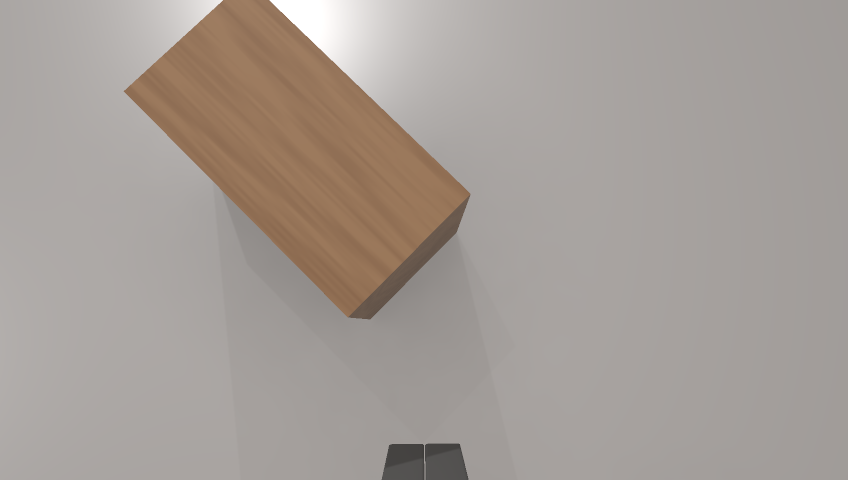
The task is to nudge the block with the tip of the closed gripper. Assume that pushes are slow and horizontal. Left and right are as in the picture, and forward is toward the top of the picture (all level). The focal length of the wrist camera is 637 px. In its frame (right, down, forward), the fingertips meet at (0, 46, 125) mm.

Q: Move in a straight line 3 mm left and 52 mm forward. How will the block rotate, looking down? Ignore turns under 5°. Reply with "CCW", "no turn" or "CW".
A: CCW
